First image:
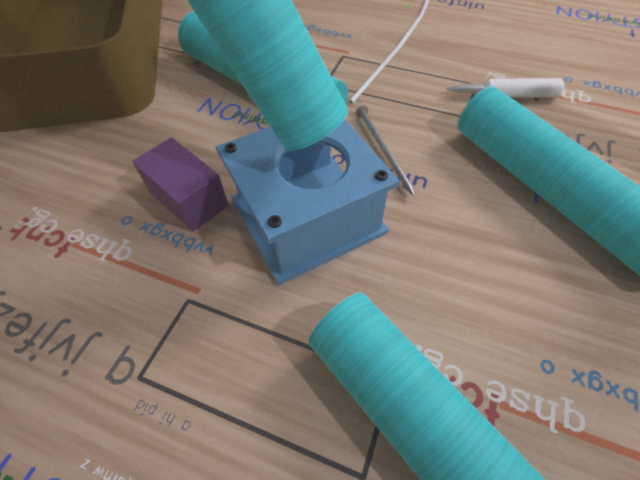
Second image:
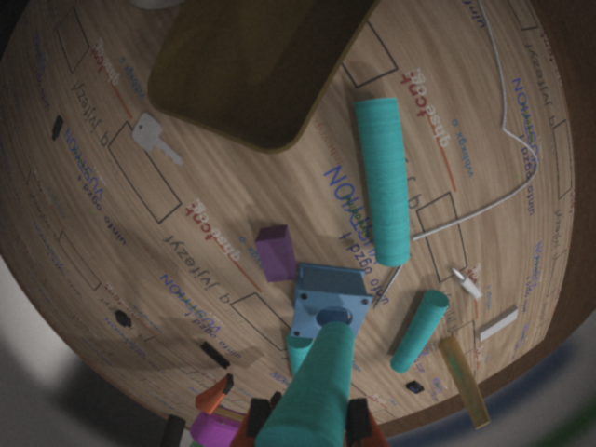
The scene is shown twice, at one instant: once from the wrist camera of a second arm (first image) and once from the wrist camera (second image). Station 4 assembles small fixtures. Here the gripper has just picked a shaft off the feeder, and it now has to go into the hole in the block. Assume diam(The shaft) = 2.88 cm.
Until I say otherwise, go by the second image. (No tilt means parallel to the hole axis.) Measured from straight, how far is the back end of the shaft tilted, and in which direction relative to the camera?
33°, toward the camera
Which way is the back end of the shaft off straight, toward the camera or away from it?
Toward the camera, by 33°.
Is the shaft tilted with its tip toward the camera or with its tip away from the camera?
It's tilted 33° with its tip away from the camera.
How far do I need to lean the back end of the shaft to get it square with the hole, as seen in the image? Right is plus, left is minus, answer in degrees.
8°
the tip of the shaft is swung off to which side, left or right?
right
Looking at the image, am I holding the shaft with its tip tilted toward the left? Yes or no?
No
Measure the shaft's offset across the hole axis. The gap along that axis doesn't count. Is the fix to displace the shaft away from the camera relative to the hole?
No
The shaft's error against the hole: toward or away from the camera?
Away
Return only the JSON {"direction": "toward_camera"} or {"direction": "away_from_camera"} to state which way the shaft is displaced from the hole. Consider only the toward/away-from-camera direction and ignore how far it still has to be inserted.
{"direction": "away_from_camera"}
